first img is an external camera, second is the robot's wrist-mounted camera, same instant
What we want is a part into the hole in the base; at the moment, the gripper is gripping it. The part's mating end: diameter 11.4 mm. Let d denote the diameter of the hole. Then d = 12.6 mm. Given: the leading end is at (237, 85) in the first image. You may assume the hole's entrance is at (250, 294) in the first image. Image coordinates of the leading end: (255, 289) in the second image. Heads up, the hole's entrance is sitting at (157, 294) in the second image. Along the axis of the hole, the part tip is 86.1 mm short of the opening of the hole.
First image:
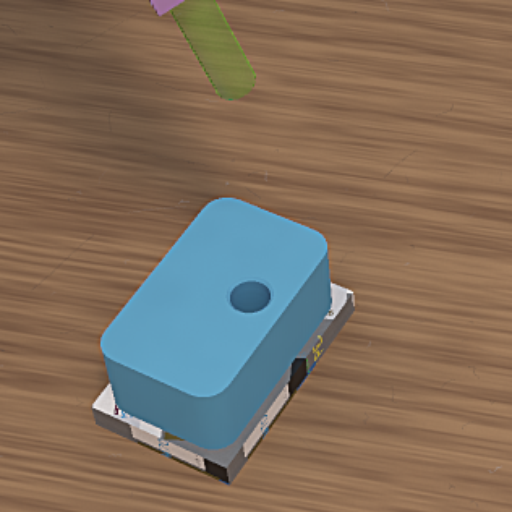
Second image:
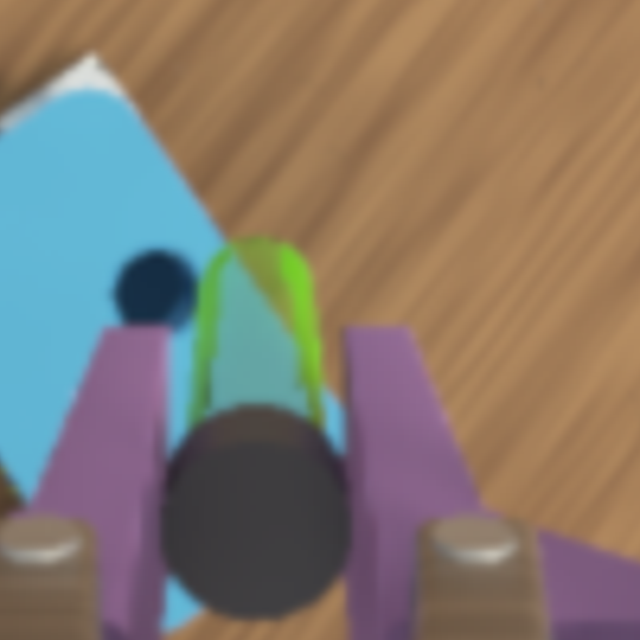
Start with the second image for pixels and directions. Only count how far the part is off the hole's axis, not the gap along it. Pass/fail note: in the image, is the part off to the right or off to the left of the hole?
Off to the right
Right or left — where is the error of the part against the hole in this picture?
Right
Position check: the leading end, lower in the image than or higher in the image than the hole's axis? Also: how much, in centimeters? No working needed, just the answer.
higher, 0.42 cm
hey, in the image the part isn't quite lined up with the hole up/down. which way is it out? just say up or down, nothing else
up
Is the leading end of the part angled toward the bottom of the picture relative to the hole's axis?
no
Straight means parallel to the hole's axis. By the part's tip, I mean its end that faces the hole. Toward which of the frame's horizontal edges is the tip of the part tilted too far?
Toward the top edge
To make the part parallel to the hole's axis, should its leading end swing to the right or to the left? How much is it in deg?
left, 8°
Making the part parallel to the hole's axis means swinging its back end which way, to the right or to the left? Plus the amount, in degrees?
right, 8°
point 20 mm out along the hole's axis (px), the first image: (243, 251)
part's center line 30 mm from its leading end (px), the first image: (190, 2)
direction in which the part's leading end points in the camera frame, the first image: [0.33, 0.53, 0.78]
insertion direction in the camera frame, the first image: [0.03, 0.56, 0.83]
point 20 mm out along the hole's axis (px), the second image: (171, 300)
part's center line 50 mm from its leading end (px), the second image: (255, 500)
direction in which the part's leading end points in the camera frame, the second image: [0.00, -0.19, 0.98]
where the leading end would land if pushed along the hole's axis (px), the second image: (168, 264)
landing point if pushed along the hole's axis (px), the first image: (264, 293)
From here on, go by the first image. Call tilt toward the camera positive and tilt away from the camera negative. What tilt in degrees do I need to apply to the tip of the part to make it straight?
-3°
